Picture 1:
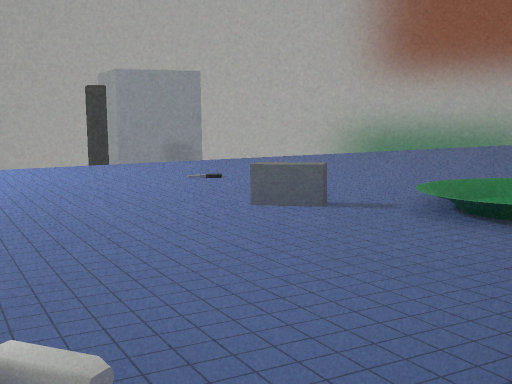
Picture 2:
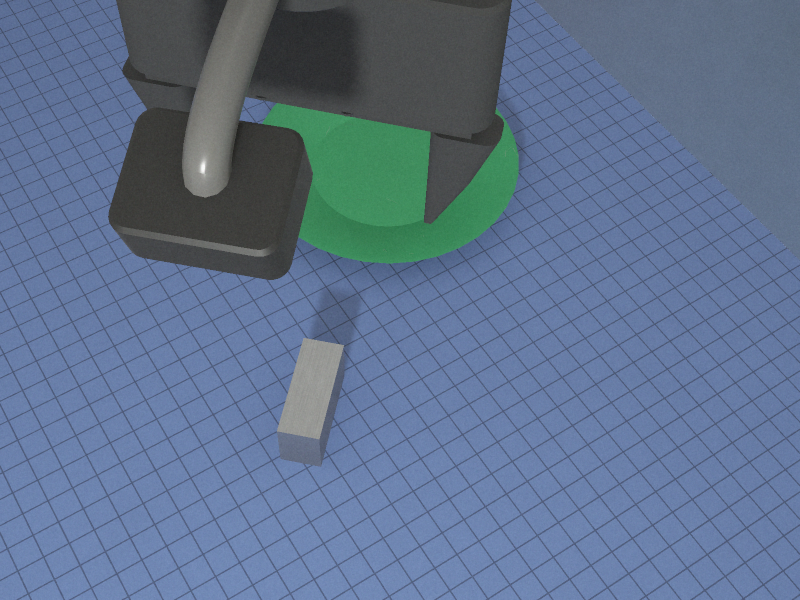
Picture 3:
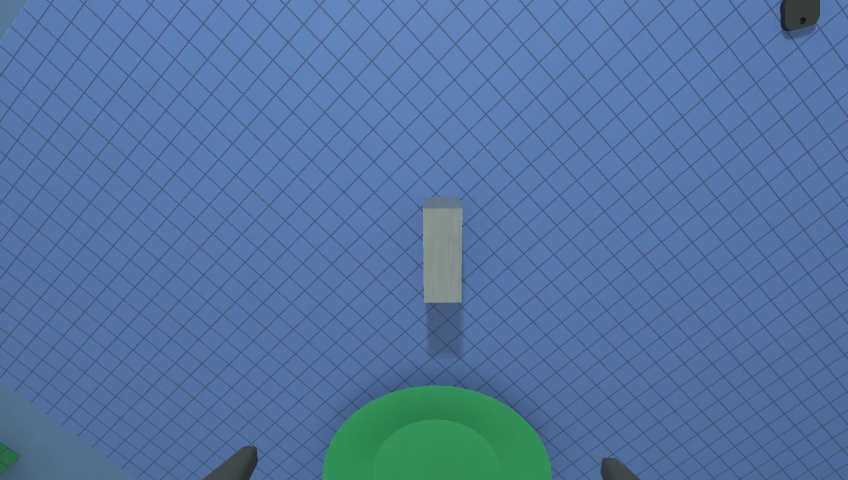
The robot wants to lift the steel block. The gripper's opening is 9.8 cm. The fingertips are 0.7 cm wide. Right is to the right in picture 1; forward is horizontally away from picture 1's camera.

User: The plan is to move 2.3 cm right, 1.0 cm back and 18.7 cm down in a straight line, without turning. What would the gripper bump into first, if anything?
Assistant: Nothing
